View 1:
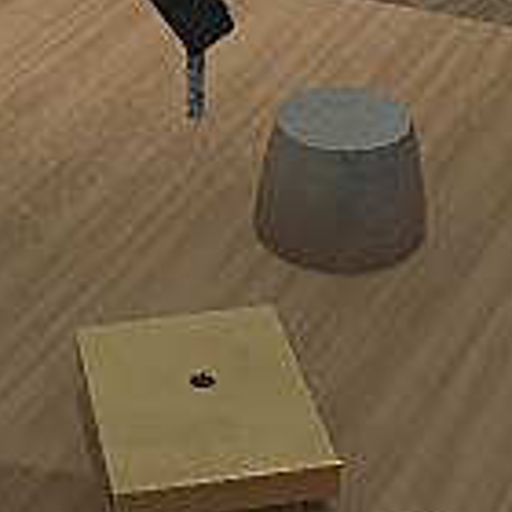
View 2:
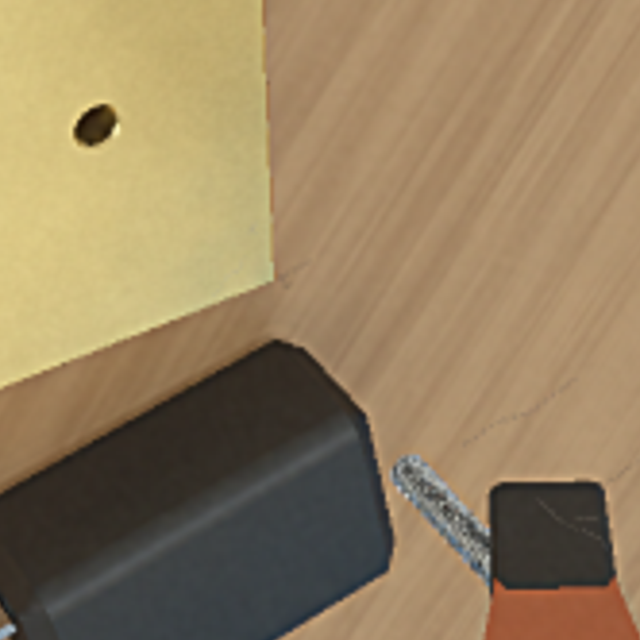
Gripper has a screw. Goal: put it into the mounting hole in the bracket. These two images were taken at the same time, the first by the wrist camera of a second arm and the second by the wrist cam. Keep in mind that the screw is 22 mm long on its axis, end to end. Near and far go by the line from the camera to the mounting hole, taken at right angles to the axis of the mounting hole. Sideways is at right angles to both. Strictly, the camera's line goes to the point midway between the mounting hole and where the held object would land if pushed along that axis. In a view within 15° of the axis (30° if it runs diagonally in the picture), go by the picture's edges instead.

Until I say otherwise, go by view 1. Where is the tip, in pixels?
(196, 116)
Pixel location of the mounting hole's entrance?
(202, 379)
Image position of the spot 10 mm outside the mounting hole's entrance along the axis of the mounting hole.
(201, 335)
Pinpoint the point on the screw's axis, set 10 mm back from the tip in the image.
(195, 63)
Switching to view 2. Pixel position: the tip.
(404, 467)
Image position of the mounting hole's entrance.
(97, 127)
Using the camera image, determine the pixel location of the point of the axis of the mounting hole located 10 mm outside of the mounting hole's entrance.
(146, 179)
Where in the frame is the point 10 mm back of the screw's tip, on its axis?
(475, 544)
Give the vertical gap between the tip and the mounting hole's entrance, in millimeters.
55.1 mm
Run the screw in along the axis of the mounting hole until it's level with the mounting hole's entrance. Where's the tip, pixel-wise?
(91, 128)
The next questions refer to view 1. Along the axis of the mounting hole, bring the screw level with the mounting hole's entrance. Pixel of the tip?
(198, 379)
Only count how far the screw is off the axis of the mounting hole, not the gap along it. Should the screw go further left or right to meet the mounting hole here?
right
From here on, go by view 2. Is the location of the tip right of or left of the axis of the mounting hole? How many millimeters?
left, 0.5 mm
